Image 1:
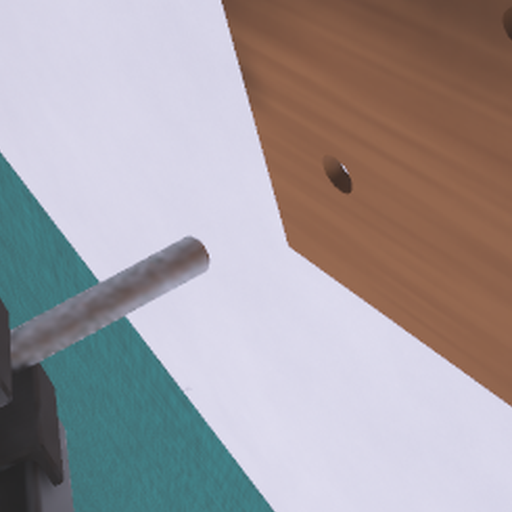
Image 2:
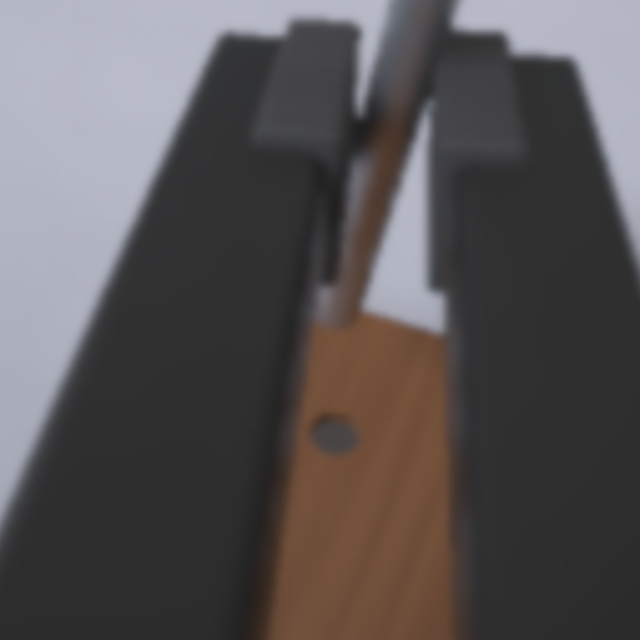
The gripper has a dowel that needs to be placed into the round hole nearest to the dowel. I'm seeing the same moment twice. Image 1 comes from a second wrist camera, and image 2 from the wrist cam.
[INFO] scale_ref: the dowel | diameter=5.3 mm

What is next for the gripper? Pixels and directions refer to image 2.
Tilt the dowel's rear end 6 degrees left, pivoting on its tip. Move the dowel 0.1 cm right and 0.5 cm closer to the camera. Then guide it straight in.
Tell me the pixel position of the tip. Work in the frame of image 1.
(201, 251)
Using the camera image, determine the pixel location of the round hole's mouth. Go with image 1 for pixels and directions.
(337, 174)
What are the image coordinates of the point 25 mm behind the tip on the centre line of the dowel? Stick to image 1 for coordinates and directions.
(37, 339)
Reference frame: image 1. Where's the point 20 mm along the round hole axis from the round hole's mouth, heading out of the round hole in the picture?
(210, 258)
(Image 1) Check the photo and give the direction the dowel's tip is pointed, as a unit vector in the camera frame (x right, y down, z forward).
[0.87, -0.46, 0.16]
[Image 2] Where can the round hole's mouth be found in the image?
(335, 433)
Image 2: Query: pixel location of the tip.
(335, 311)
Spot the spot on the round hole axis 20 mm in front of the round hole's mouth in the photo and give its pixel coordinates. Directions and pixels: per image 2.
(341, 347)
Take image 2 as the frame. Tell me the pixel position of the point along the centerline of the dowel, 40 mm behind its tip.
(407, 59)
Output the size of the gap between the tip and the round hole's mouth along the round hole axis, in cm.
1.9 cm
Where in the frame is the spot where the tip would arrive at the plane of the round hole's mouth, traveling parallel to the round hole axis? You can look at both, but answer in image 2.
(330, 396)
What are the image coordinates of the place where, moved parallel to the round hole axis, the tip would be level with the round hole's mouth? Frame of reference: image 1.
(318, 174)
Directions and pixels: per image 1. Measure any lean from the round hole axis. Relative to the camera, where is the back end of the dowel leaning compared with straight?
Toward the camera
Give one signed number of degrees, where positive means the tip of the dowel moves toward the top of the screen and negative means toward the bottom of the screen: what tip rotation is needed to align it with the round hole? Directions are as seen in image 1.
5
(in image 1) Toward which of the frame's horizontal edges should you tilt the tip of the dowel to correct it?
Toward the top edge
